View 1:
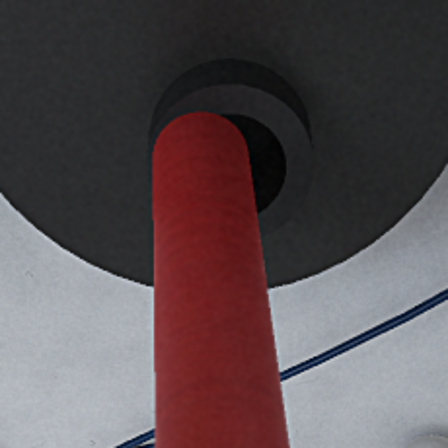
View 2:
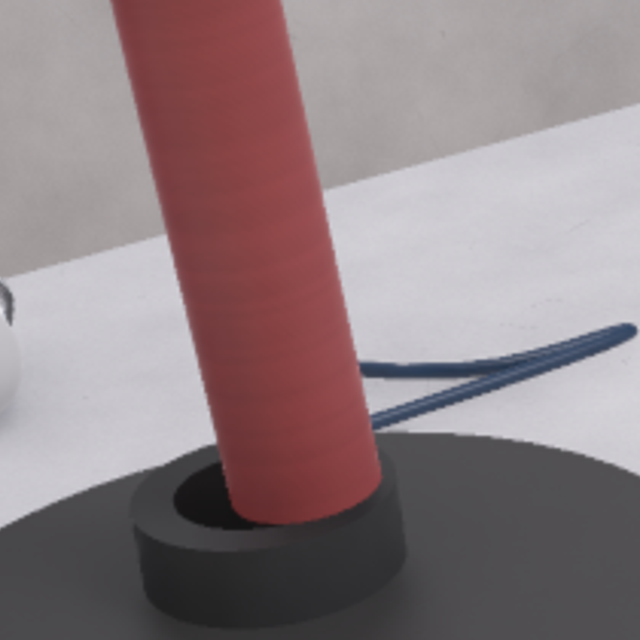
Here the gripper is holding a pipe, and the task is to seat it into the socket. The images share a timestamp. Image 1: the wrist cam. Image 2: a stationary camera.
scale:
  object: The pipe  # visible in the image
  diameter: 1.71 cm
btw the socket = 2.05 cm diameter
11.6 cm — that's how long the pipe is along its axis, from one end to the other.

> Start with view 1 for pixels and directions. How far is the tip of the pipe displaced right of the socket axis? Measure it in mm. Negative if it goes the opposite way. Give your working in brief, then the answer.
Tip at (200, 159), socket at (230, 169)
Gap along the axis ≈ 0.7 mm
Pushed straight in, it lands at (200, 157)
Its miss has a component of 29.5 px left
Scale that way ≈ 5.55 px/mm
Offset = 29.5 / 5.55 = 5.3 mm
Final answer: -5.3
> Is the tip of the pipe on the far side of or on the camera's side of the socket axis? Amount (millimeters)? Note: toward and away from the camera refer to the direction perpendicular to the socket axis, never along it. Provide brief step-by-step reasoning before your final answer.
View 1: tip at (200, 159), socket at (230, 169)
View 2: tip at (306, 487), socket at (262, 488)
Let g be the gap along the axis, d the offset away from view 1's camera, and s the offset to the right in view 1
s ≈ -5.3 mm
In view 1 it looks -1.6 mm out along the axis: 0.48 g + 0.88 d + 0.03 s = -1.6
In view 2 it looks -0.7 mm out along the axis: 0.91 g + 0.42 d + 0.08 s = -0.7
Solving: g = 0.6 mm, d = -2.0 mm
Final answer: 2.0 mm to the camera's side
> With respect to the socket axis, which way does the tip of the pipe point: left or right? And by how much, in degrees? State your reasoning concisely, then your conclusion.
Tip at (200, 159)
50 mm back along its center line: (214, 339)
If it were straight, that would be at (192, 339)
The difference has a component of 21.6 px right
At about 7.02 px/mm, that's 21.6 / 7.02 = 3.1 mm
Its rear end leans asin(3.1 / 50) = 4° that way, so its tip points left
Final answer: 4 degrees left
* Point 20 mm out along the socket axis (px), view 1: (229, 232)
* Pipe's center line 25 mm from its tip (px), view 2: (259, 281)
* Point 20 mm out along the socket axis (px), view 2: (235, 324)
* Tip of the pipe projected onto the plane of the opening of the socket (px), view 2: (307, 493)
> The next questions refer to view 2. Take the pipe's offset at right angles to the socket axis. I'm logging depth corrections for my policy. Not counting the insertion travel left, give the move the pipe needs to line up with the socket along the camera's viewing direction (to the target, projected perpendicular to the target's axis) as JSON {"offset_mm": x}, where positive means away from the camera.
{"offset_mm": 3.0}
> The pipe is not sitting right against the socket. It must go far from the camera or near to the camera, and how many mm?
Far from the camera, by 3.0 mm.
